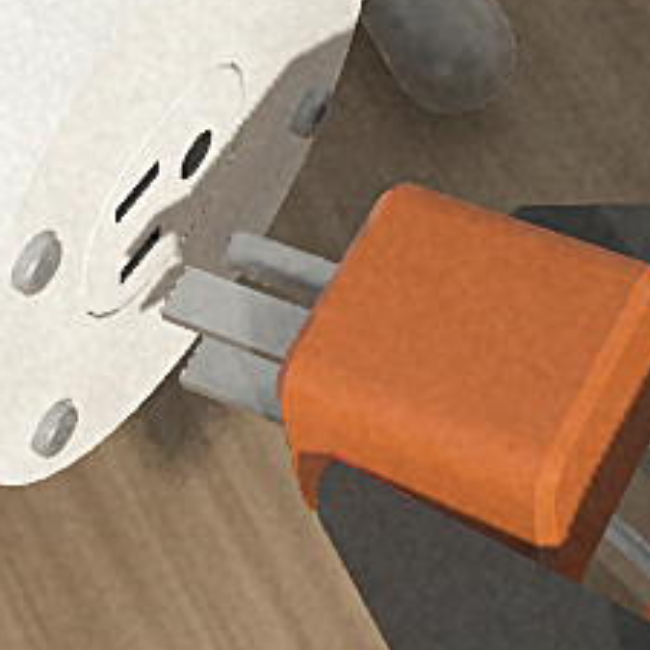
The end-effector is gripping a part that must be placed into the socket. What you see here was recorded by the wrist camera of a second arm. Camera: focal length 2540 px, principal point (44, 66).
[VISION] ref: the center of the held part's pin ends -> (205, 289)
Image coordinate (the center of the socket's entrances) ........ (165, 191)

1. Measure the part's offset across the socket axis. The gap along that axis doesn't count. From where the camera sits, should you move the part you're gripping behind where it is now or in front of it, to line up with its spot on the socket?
Behind
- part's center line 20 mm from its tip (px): (372, 351)

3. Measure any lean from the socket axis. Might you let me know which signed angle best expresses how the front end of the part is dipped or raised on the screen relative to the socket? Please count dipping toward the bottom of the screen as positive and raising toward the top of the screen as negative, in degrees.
+9°

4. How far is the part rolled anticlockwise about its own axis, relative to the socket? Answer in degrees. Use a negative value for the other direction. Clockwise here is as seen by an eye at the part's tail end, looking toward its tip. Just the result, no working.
1

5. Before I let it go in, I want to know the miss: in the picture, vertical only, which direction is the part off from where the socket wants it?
Down
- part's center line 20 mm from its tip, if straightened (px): (363, 382)

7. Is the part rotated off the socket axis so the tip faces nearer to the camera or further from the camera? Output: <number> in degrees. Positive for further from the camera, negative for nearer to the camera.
6

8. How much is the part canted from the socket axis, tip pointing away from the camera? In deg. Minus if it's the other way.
6
